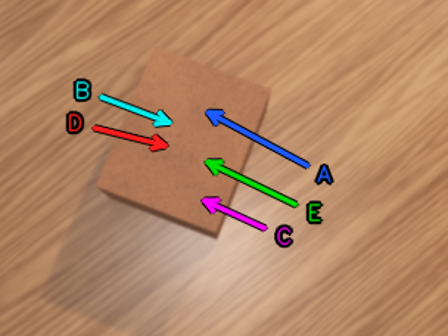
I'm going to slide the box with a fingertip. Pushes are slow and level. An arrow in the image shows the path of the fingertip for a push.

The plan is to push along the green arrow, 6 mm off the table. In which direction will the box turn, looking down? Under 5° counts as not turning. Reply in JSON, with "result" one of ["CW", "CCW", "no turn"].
{"result": "no turn"}
